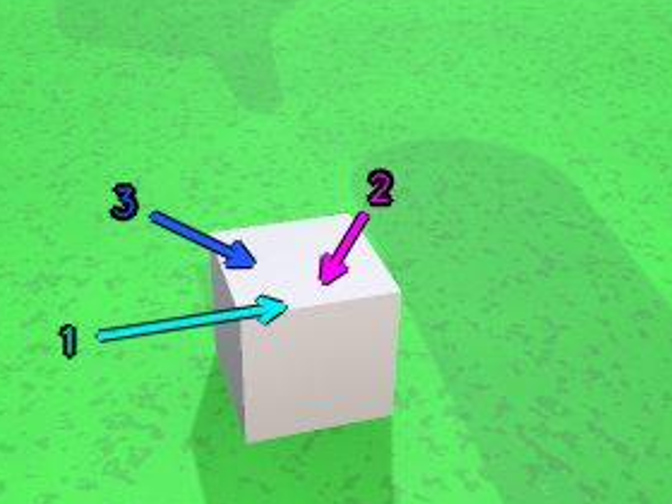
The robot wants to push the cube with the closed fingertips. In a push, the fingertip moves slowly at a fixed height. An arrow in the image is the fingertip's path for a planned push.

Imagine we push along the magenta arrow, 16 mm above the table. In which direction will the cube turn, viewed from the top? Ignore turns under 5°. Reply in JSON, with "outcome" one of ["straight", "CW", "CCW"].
{"outcome": "CW"}
